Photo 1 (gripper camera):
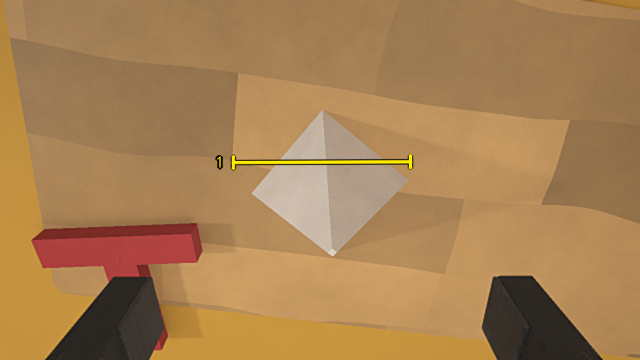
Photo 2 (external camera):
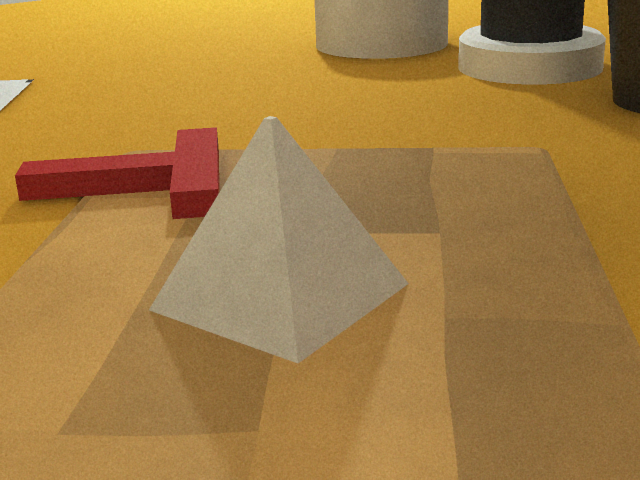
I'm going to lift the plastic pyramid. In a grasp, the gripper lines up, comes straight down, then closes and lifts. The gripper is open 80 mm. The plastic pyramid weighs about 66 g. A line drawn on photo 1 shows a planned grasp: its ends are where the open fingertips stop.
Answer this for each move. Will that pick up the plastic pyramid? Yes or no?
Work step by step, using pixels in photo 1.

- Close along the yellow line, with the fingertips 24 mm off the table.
Open fingertips: (233, 162) and (410, 161)
Way in: clear.
The fingers overlap it by 14 mm from their tips.
They meet a corner or a slope.
That's too steep for friction to hold.
Answer: No
